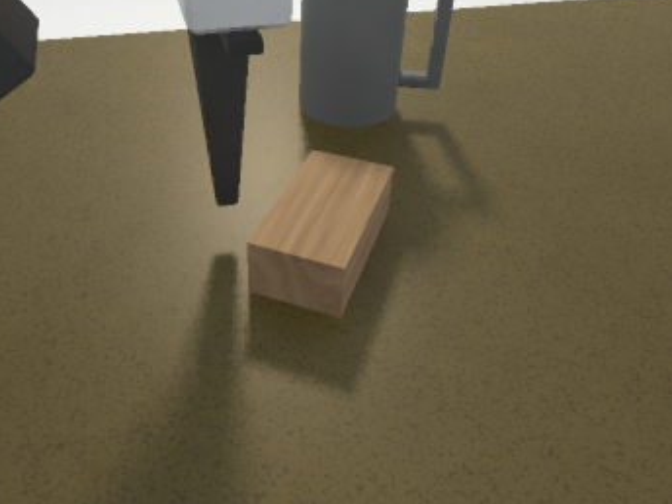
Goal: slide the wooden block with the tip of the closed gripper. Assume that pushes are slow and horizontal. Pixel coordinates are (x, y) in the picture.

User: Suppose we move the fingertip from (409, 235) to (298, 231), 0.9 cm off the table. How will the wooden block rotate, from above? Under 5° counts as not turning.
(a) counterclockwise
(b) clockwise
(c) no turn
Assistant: a
